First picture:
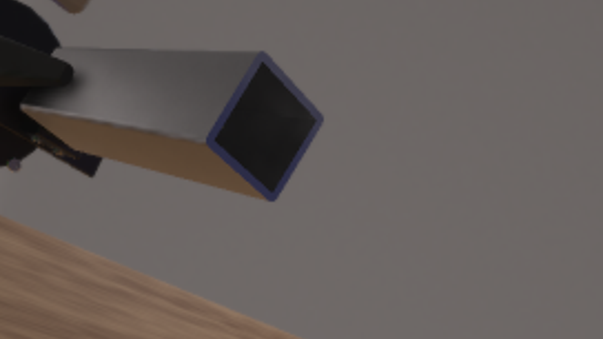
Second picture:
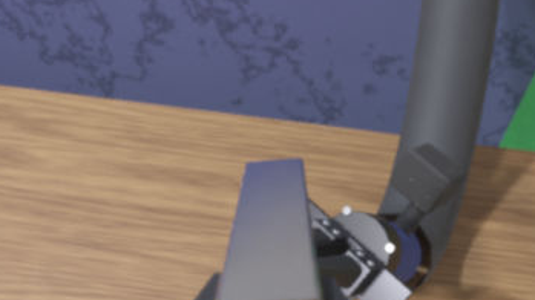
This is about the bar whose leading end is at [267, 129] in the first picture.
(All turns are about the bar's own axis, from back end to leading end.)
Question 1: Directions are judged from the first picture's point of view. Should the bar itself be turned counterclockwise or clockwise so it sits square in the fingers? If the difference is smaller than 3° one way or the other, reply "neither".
Counterclockwise
